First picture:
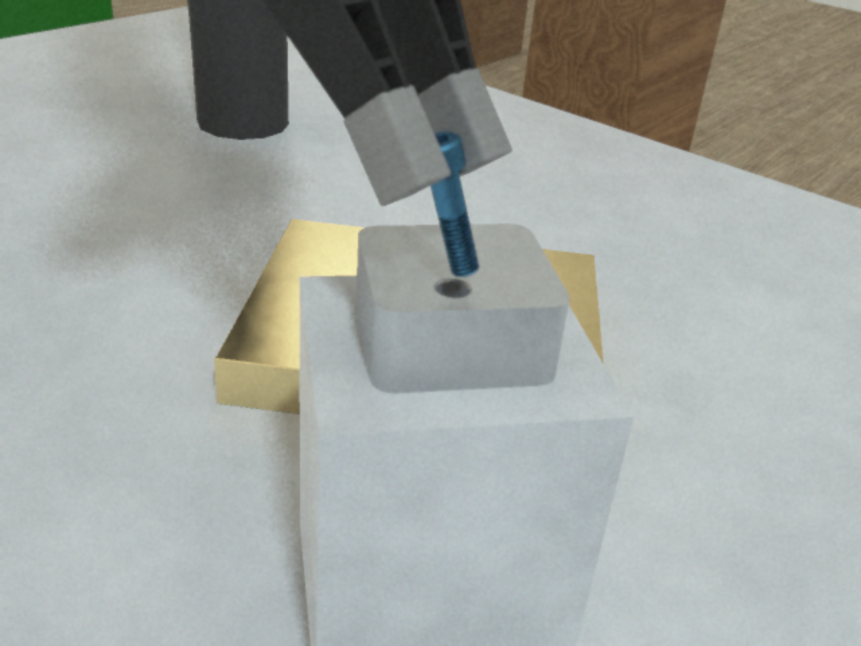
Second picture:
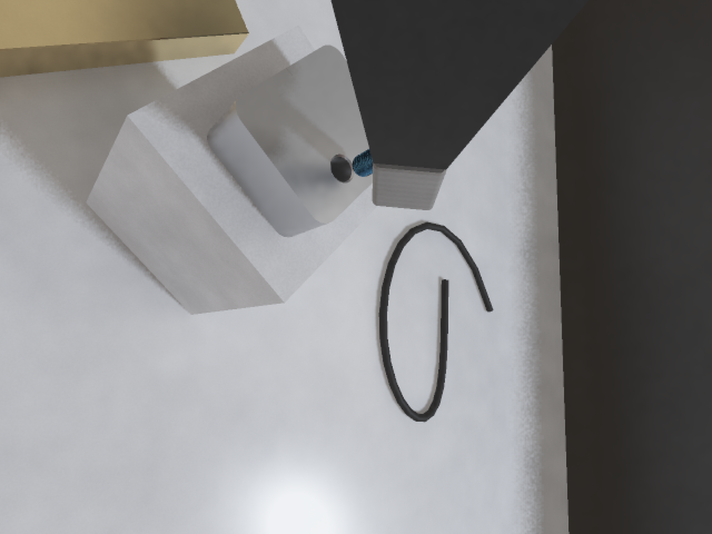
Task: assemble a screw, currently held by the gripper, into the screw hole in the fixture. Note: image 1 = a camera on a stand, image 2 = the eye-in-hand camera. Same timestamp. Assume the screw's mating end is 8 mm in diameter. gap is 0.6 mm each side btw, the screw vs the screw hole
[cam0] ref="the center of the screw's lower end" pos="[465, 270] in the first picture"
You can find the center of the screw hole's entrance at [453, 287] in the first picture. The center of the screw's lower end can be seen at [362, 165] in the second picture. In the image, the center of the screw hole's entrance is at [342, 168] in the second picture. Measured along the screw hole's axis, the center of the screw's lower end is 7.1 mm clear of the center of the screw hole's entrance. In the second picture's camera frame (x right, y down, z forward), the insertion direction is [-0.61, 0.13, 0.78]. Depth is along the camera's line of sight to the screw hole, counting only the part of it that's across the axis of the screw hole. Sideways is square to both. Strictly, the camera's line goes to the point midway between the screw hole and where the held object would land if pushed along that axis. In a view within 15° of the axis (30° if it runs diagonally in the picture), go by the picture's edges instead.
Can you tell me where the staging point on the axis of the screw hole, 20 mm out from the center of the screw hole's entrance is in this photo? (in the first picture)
[459, 221]
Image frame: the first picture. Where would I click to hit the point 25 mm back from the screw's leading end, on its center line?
[445, 184]
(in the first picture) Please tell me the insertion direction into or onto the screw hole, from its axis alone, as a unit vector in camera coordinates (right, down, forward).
[-0.08, 0.84, 0.54]
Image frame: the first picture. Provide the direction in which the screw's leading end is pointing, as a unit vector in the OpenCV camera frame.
[0.22, 0.82, 0.52]
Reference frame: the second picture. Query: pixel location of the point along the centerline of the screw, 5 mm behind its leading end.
[368, 162]
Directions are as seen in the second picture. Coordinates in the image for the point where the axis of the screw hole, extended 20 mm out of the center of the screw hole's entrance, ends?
[378, 149]
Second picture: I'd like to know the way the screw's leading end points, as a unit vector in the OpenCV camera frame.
[-0.39, 0.00, 0.92]
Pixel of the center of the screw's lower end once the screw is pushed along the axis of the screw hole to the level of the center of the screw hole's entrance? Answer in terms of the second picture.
[350, 171]
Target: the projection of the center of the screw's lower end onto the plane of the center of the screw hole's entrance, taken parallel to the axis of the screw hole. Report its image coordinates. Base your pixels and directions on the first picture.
[462, 292]
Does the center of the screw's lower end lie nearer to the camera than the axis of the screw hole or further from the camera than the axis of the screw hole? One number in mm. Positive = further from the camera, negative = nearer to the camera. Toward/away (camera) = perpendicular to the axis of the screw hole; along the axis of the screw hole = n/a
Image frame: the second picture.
3
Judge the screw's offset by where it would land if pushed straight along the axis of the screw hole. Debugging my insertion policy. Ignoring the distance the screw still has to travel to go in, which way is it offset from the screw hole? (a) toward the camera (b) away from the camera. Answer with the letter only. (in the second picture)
b
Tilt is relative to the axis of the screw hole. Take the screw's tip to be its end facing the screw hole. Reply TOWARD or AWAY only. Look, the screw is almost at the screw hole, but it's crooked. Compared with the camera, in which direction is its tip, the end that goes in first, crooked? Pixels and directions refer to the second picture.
AWAY
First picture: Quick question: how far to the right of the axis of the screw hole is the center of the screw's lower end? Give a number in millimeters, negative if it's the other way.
3
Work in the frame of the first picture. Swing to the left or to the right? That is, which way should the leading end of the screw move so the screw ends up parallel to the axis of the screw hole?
Left
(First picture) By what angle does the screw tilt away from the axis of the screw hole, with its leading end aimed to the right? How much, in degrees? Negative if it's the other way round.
17
